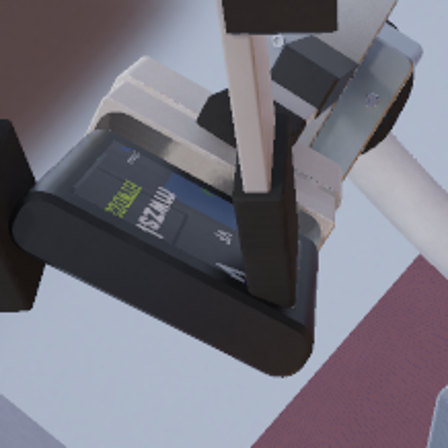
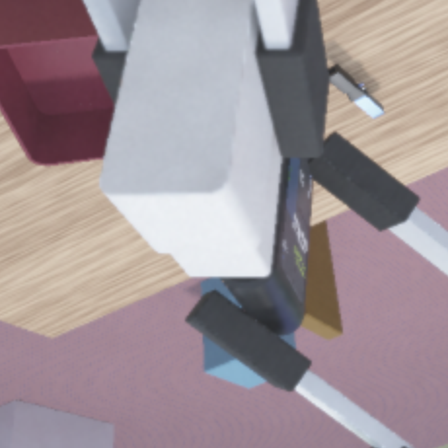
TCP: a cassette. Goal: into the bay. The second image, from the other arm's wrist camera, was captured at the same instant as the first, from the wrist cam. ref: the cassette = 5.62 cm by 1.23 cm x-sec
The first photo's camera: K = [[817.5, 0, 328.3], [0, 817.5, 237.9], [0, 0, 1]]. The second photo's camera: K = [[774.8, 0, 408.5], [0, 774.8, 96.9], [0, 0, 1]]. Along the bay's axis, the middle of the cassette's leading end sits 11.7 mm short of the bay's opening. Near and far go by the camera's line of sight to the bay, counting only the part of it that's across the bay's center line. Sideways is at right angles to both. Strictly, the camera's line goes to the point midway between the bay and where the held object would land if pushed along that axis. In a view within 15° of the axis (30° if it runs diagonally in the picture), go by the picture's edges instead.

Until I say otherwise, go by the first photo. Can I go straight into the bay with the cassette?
Yes. It's lined up and straight, so push it straight in.
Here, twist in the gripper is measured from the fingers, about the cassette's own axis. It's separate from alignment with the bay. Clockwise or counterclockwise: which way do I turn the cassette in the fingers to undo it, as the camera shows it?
counterclockwise
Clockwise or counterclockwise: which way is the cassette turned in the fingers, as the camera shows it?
clockwise
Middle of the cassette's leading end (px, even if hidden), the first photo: [201, 207]
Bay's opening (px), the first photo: [208, 189]
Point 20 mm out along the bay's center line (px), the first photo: [193, 221]
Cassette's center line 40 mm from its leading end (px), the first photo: [164, 290]
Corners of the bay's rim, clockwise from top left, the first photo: [107, 102], [329, 225], [301, 269], [83, 151]
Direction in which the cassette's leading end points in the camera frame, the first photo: [0.01, -0.39, 0.92]
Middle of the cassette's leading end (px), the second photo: [257, 160]
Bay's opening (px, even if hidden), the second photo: [246, 135]
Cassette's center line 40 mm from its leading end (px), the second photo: [287, 227]
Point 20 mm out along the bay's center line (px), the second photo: [264, 177]
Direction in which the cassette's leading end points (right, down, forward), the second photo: [-0.03, -0.51, -0.86]
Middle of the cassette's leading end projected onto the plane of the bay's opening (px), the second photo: [246, 134]
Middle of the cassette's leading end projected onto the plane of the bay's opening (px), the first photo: [209, 189]
